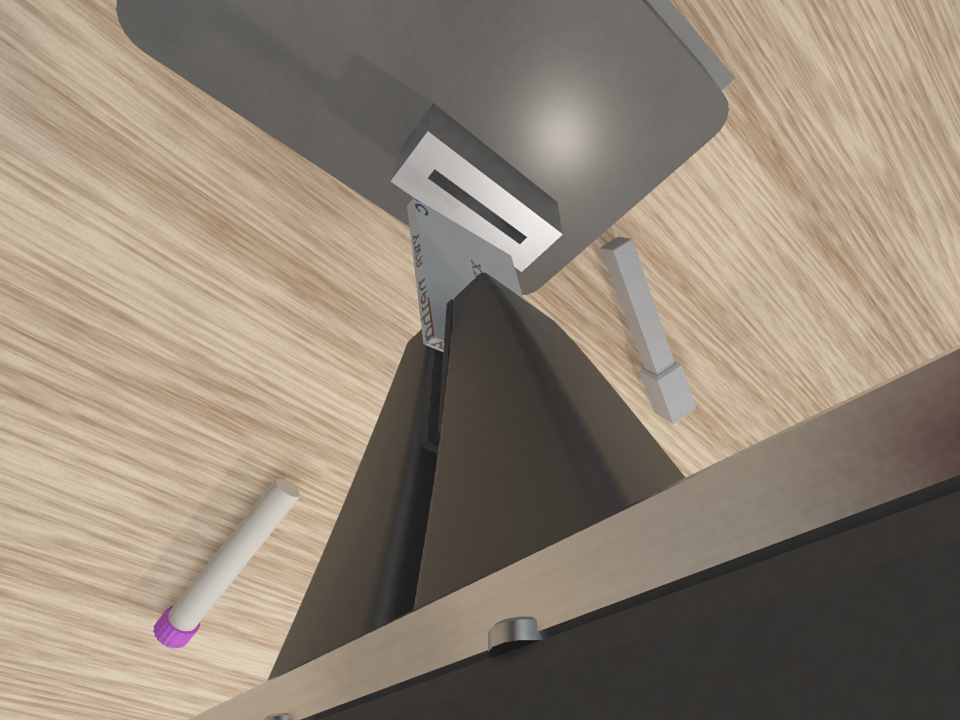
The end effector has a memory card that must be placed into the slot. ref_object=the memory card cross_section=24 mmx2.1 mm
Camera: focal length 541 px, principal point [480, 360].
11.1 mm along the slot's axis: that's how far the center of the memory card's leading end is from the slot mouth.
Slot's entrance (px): [479, 208]
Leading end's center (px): [462, 231]
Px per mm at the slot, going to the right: 4.9
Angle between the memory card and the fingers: 12°
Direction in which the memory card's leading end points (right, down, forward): [-0.15, -0.79, 0.59]
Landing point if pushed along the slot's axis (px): [464, 200]

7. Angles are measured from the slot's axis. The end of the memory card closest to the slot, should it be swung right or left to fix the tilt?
It should be swung right.

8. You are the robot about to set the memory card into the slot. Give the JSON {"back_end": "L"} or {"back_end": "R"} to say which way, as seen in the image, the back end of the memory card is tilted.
{"back_end": "R"}

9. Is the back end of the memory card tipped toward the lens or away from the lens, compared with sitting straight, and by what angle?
Away from the lens, 6°

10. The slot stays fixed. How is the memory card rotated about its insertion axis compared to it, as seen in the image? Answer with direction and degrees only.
clockwise 2 degrees

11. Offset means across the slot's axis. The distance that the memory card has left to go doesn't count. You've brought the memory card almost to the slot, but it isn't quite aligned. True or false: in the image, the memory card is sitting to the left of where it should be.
True

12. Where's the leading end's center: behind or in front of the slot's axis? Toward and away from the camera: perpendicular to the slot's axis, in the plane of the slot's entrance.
In front

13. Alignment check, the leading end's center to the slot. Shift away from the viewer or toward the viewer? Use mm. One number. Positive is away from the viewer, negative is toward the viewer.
2
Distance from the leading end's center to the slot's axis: 4 mm
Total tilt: 12°
